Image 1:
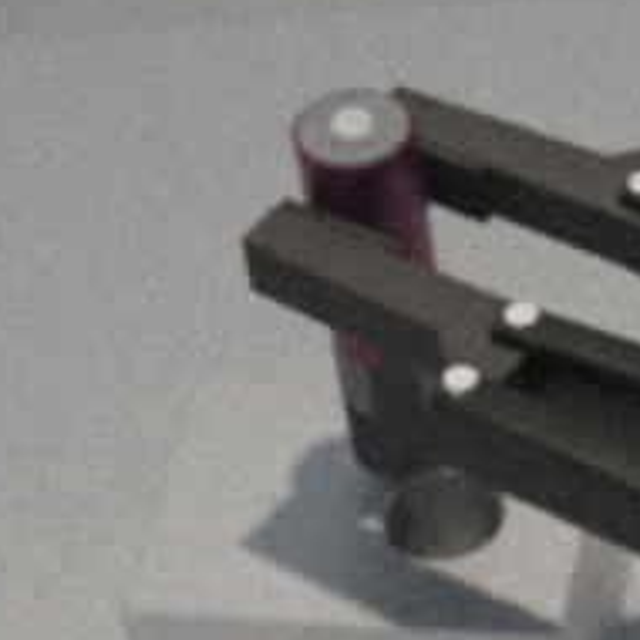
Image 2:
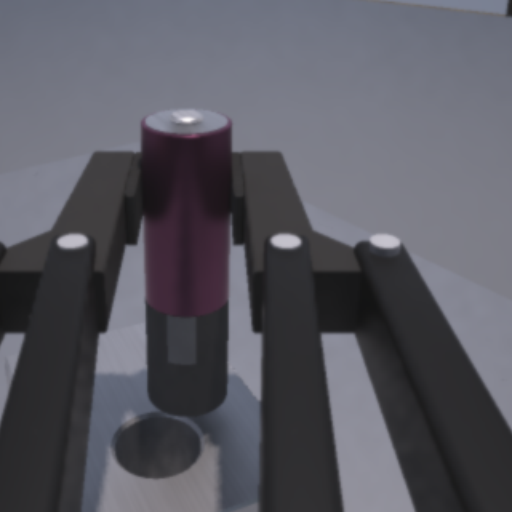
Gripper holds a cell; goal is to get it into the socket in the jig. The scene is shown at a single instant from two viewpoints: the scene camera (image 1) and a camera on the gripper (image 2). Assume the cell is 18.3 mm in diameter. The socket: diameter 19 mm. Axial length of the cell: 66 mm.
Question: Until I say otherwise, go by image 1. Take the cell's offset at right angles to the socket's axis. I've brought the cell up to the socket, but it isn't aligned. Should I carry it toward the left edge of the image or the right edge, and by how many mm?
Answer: The right edge, 3.2 mm
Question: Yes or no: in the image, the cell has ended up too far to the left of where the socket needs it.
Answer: Yes
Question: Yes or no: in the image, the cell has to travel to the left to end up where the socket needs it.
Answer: No
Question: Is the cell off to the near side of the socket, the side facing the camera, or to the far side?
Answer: far
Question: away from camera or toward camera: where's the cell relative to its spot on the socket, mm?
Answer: away from camera, 11.4 mm
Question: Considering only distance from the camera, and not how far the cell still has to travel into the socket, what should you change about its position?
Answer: Move it closer to the camera
